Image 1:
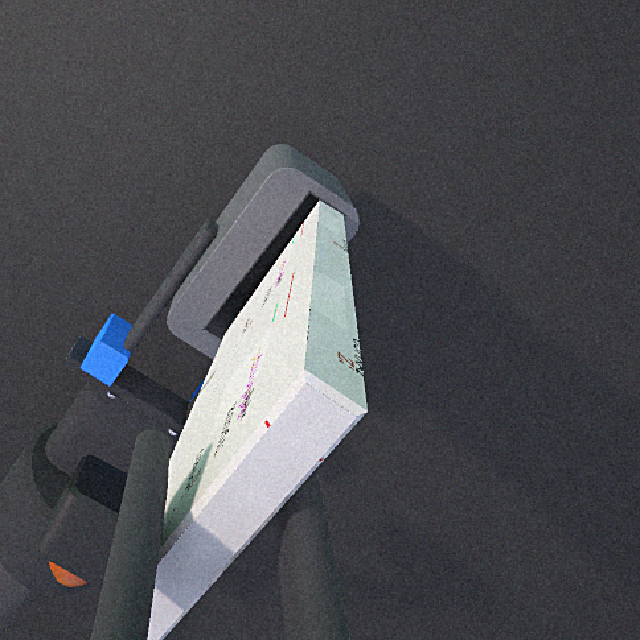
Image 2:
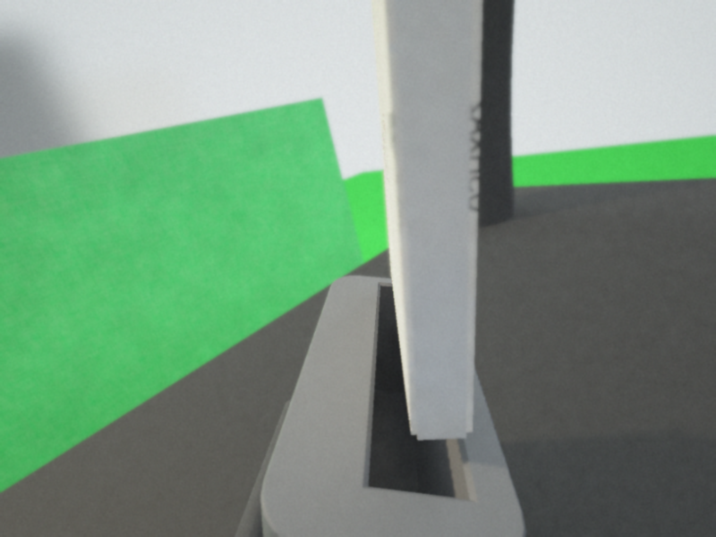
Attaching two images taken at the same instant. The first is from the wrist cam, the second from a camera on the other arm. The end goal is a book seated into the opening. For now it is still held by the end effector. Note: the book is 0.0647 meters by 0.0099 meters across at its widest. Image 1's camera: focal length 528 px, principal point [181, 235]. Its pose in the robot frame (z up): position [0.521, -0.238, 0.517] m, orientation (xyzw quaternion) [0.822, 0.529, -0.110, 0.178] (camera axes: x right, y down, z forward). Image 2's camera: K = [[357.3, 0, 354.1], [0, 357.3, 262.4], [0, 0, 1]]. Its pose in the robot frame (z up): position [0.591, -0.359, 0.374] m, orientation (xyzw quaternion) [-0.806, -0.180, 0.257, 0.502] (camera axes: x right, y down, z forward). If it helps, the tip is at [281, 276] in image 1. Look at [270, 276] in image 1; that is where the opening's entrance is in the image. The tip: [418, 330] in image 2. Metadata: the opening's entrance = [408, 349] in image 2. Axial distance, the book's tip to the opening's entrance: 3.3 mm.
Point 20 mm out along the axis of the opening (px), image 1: [272, 300]
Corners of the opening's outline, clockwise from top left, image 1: [310, 193], [345, 217], [235, 350], [204, 330]
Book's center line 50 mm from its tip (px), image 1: [266, 330]
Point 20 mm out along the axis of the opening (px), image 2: [419, 275]
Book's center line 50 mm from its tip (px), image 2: [408, 114]
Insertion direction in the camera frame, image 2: [-0.06, 0.92, 0.39]
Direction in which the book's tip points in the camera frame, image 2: [0.11, 0.92, 0.37]
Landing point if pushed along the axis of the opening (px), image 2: [416, 341]
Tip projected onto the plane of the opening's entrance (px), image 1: [280, 272]
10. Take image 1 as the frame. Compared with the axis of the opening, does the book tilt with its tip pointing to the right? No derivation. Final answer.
Yes
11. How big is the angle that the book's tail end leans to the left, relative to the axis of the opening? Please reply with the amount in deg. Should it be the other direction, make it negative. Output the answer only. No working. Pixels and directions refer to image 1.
7
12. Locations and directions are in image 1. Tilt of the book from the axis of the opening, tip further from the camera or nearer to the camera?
Further
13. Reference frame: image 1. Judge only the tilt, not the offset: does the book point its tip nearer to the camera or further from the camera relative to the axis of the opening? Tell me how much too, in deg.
Further, 6°
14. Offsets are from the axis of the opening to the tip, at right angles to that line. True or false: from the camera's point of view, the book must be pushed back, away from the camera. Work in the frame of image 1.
True
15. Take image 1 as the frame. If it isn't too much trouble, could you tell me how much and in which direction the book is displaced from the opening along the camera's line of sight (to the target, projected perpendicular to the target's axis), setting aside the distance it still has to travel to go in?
1 mm toward the camera
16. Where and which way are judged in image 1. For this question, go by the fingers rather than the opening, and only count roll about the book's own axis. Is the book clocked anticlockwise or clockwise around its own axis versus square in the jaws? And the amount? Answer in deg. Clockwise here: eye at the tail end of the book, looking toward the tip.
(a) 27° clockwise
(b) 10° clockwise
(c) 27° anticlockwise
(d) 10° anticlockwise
a
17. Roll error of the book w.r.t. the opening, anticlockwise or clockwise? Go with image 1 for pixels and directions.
Anticlockwise
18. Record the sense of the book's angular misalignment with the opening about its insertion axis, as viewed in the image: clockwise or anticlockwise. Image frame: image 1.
anticlockwise
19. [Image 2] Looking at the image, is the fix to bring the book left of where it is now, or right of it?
The fix is to bring it left.
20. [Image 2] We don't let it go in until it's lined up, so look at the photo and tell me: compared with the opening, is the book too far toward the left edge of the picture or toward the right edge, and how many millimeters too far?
Toward the right edge, 2 mm
